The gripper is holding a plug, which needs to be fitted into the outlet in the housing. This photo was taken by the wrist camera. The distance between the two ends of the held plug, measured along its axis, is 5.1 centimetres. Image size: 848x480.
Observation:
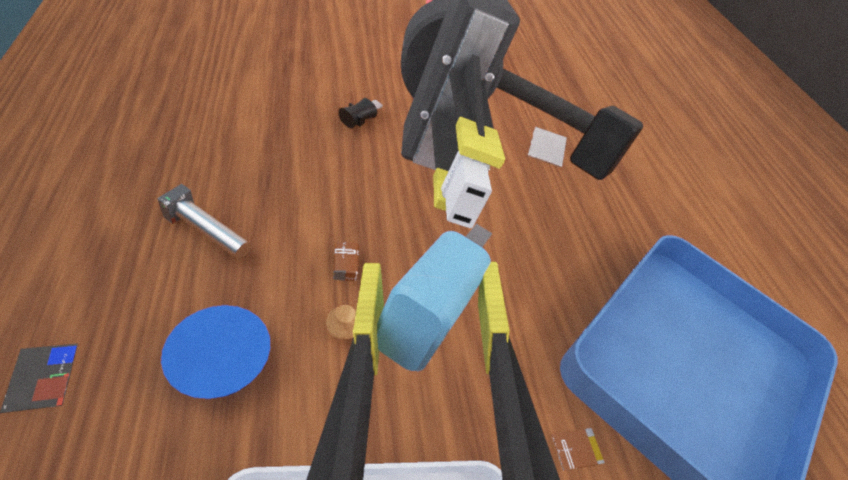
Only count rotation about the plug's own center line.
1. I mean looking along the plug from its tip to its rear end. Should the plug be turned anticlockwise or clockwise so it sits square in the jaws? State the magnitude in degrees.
clockwise, 22 degrees
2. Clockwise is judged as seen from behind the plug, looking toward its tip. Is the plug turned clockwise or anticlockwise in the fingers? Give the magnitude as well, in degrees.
clockwise, 22 degrees
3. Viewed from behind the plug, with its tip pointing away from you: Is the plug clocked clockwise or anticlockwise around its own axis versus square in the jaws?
clockwise
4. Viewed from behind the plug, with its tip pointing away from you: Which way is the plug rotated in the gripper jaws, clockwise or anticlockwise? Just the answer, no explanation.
clockwise
